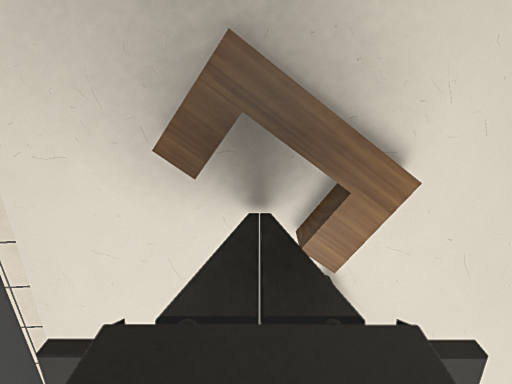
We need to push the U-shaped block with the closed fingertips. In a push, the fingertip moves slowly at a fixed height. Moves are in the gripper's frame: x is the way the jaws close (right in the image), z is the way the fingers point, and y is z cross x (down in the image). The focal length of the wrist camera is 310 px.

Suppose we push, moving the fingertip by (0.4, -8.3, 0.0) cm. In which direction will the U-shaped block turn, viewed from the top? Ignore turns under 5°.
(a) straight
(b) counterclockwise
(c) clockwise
c

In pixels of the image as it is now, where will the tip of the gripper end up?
(267, 53)

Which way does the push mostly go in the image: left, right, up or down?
up

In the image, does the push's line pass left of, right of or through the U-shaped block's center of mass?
Left of it
